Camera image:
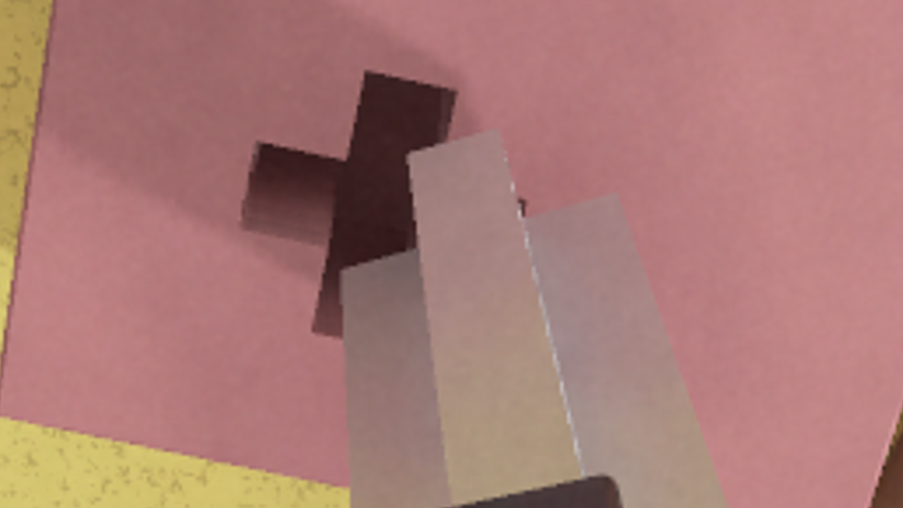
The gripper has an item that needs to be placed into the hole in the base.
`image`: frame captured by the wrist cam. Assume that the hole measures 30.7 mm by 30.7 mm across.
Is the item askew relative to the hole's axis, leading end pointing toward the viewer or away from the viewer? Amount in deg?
1° toward

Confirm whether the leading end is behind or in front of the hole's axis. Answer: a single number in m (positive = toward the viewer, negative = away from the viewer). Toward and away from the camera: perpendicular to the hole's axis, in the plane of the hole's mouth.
-0.0018

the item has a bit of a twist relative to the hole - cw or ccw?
ccw

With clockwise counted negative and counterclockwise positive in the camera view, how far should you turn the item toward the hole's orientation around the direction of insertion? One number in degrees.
-28°

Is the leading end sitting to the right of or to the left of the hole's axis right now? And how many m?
0.0118 m right

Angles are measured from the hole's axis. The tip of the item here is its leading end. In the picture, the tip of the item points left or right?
left

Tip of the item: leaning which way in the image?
Left
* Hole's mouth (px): [382, 214]
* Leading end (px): [488, 269]
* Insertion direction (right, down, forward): [0.02, -0.47, 0.88]
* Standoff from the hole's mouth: 0.0119 m
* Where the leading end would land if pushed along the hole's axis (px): [488, 234]
